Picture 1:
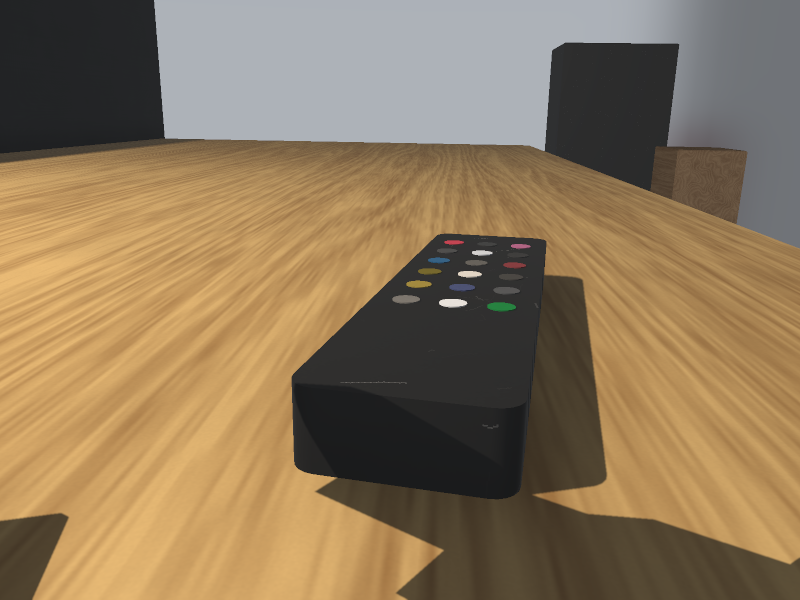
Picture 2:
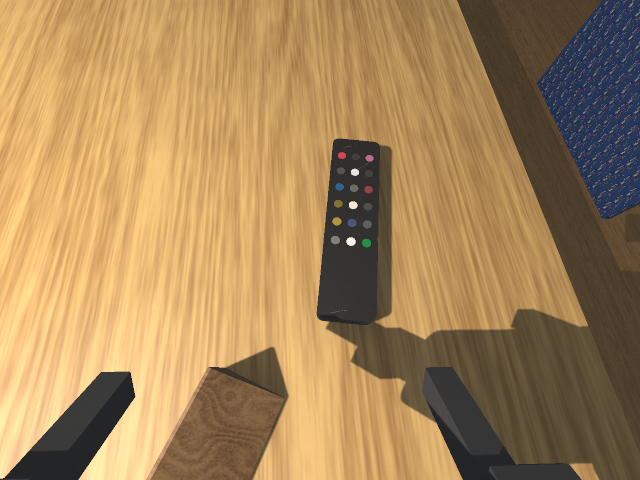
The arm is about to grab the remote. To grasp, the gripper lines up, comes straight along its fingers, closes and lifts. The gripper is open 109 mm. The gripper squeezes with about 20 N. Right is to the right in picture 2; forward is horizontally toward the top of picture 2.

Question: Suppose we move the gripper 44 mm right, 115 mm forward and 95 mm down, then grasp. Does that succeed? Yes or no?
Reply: Yes

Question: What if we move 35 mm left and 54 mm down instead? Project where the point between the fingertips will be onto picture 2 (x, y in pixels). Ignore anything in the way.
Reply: [223, 377]

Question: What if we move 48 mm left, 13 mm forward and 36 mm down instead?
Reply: [192, 350]
